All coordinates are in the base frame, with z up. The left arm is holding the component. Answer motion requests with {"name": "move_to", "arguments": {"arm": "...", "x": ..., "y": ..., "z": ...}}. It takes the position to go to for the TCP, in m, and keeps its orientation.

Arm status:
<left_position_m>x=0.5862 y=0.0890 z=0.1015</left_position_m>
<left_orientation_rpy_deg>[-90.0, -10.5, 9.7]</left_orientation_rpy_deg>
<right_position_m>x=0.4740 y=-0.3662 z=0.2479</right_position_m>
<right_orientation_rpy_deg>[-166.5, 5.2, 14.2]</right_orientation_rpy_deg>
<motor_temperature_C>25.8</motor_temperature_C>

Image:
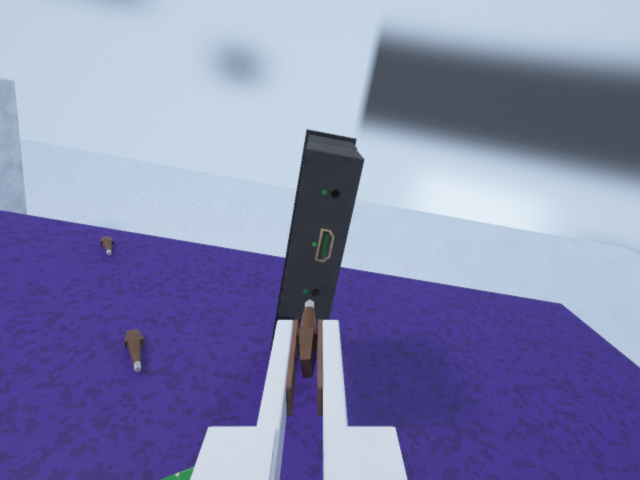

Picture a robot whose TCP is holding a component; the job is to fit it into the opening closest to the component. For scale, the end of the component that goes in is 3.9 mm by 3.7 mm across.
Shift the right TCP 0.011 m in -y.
{"name": "move_to", "arguments": {"arm": "right", "x": 0.4740, "y": -0.3772, "z": 0.2479}}
